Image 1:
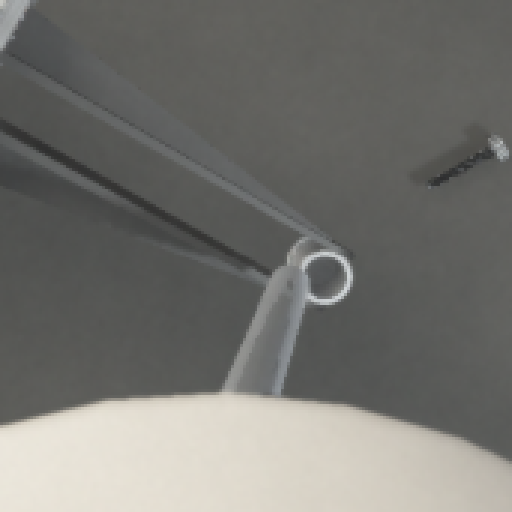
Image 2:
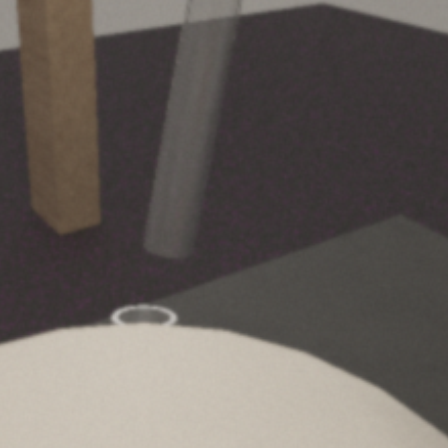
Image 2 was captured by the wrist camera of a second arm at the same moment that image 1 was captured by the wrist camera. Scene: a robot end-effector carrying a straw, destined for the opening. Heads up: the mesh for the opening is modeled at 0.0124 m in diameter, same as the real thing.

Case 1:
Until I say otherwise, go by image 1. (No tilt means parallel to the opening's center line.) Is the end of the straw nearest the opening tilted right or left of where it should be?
right
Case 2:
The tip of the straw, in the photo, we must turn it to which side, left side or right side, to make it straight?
left
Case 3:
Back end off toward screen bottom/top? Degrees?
Toward screen bottom, 6°
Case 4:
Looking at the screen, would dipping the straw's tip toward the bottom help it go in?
Yes
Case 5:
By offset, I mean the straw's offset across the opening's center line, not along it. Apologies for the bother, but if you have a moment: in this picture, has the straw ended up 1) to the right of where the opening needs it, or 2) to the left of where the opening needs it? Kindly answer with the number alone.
2
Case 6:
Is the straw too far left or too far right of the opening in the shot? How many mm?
Left, 10.9 mm
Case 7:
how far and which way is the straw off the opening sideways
10.9 mm left
